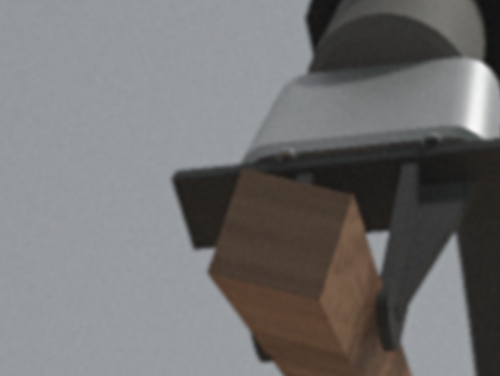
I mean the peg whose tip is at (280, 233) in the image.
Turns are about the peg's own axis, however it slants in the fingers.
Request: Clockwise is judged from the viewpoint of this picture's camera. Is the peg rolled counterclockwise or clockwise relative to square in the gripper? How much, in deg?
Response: 18° clockwise

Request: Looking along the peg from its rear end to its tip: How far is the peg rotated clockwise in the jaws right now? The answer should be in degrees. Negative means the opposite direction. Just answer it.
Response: -18
